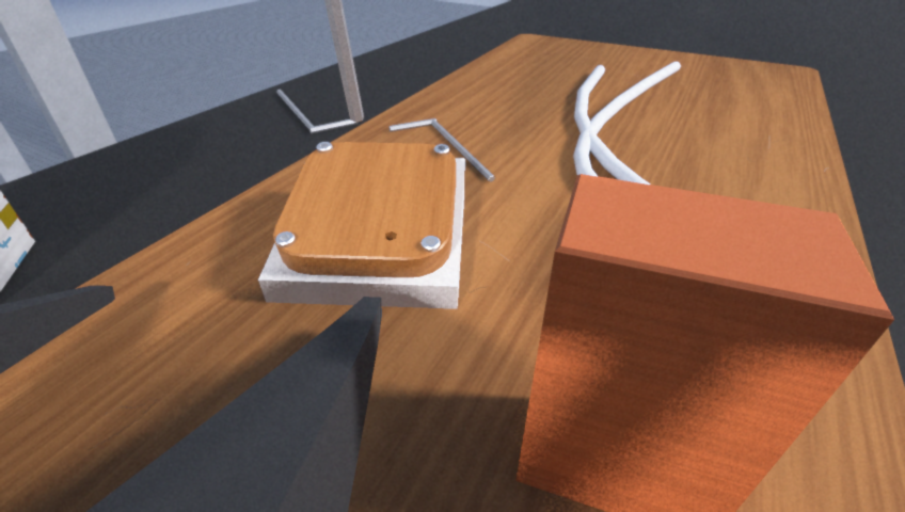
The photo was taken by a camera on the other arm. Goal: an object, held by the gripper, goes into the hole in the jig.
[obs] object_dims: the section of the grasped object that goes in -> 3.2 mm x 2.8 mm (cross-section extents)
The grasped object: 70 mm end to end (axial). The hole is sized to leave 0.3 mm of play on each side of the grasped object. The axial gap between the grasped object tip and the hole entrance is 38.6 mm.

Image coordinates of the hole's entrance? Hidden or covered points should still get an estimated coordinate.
(390, 236)
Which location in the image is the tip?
(357, 119)
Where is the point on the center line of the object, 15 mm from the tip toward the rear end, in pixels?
(344, 54)
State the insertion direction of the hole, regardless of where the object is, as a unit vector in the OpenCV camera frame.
[0.01, 0.69, 0.72]
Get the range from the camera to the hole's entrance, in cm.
13.7 cm
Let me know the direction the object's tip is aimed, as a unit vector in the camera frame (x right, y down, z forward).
[0.03, 0.66, 0.75]
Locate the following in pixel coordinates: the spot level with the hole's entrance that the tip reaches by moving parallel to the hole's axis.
(378, 239)
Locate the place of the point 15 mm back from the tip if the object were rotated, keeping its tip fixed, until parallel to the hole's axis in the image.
(346, 53)
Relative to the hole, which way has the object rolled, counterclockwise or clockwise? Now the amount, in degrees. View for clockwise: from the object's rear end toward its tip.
Can't tell exactly from this view: probably between 21 deg clockwise and 12 deg counterclockwise. I'd look again from closer, or from another side.
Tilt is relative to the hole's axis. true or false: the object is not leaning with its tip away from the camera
false
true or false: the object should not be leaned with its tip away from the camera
true
